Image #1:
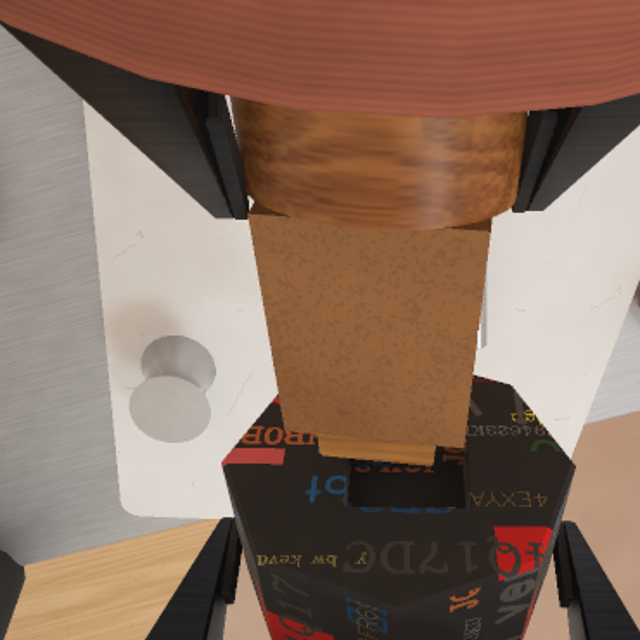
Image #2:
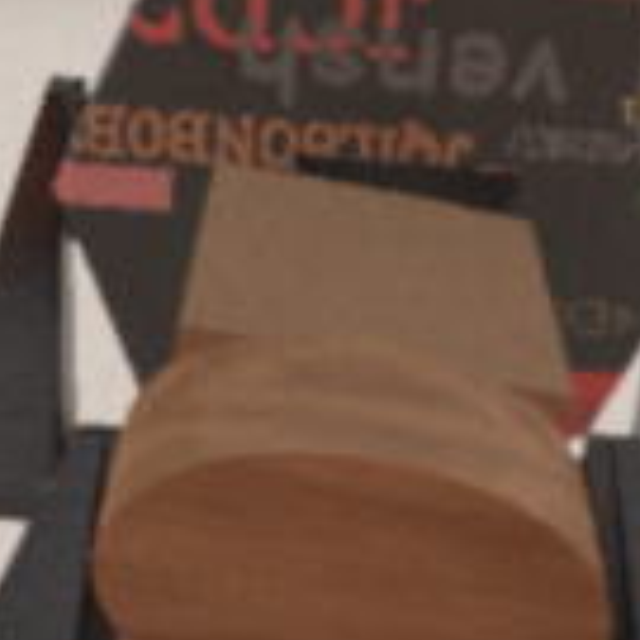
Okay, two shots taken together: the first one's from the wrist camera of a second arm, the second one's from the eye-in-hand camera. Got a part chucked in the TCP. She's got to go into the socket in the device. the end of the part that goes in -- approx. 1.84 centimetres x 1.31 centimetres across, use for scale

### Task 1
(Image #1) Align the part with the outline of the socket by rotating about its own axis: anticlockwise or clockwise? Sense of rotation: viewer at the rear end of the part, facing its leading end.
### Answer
Anticlockwise

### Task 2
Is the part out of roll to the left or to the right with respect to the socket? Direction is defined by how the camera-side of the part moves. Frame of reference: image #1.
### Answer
Left

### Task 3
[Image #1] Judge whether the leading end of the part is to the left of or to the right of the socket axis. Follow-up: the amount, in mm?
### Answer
Left, 4.3 mm

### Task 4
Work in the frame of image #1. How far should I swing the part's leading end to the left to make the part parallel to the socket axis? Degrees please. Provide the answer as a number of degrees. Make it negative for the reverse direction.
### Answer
0

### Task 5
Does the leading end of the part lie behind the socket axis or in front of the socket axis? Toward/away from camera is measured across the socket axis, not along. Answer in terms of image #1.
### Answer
Behind

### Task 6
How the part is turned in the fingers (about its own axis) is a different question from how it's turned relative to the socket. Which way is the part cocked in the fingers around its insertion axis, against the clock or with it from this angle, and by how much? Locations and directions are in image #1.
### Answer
With the clock, 11°

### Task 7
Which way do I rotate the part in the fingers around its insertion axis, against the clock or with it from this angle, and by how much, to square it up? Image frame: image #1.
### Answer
Against the clock, 11°

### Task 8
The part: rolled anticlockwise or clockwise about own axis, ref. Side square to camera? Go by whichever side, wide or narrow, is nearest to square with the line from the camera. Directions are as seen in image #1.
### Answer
Clockwise
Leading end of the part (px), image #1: (382, 434)
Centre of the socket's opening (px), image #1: (407, 472)
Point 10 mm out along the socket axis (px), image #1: (408, 429)
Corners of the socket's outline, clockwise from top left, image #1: (348, 440), (465, 441), (470, 506), (343, 505)
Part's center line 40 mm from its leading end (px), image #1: (379, 199)
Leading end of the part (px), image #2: (354, 252)
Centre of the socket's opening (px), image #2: (398, 243)
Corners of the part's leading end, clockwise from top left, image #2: (272, 169), (463, 207), (434, 331), (248, 296)
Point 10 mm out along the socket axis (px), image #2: (400, 284)
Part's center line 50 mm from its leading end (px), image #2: (353, 529)
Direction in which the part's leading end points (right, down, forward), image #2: [0.00, -0.46, 0.89]
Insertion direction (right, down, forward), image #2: [0.00, -0.46, 0.89]
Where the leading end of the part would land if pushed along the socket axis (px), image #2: (354, 223)
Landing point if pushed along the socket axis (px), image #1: (382, 465)
